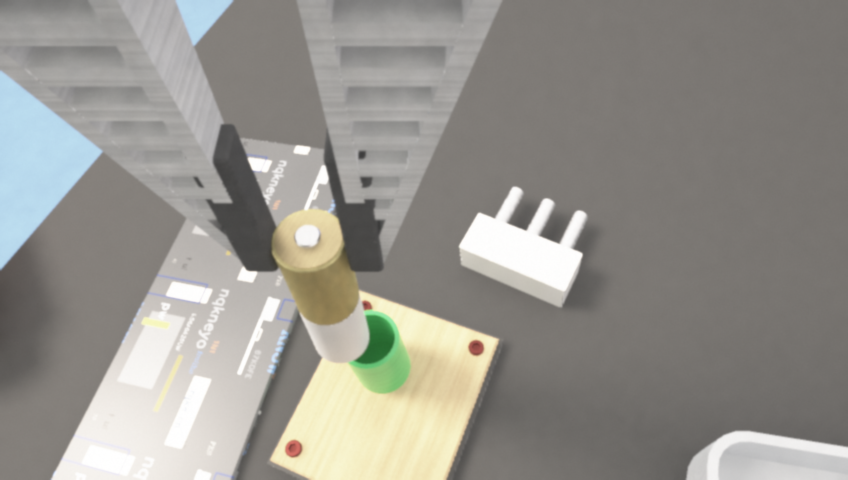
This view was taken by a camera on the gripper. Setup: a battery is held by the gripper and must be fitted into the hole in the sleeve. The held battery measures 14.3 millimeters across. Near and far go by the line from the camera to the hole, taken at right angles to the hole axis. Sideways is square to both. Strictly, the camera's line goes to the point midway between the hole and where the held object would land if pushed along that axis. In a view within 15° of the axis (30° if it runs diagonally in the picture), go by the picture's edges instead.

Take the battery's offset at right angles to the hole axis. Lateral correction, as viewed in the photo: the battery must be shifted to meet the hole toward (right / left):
Right

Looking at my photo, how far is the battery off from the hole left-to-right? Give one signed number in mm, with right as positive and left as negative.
-6.1 mm

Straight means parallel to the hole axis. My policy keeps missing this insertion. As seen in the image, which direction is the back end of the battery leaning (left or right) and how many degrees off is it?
Right, 5 degrees
